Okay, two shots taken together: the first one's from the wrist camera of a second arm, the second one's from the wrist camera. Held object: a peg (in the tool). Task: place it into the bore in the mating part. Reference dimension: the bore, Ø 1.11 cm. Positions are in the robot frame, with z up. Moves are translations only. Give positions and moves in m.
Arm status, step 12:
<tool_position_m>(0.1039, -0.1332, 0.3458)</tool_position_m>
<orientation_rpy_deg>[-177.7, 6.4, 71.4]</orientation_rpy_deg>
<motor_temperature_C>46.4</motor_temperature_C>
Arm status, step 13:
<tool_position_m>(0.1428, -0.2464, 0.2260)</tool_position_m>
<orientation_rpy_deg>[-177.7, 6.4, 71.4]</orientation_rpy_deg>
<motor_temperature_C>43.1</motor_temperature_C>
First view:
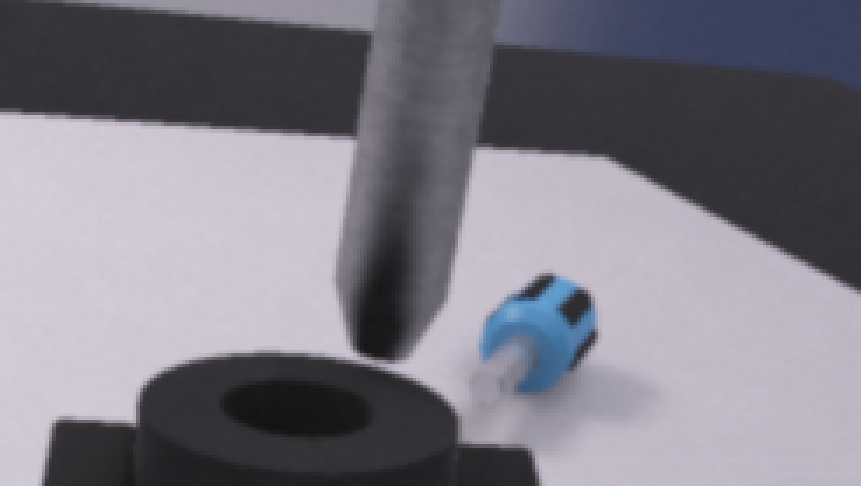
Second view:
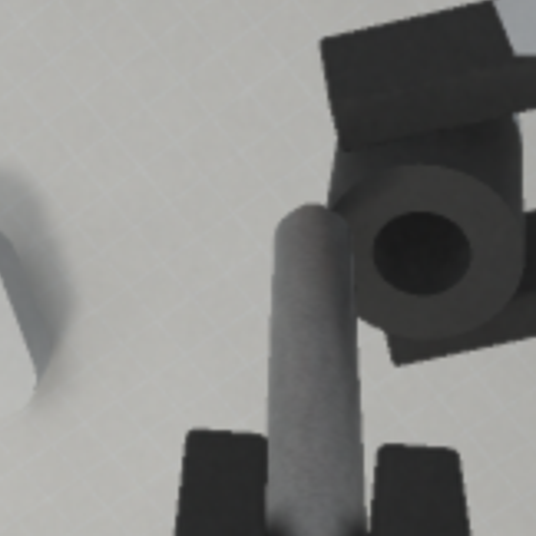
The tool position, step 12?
(0.1039, -0.1332, 0.3458)
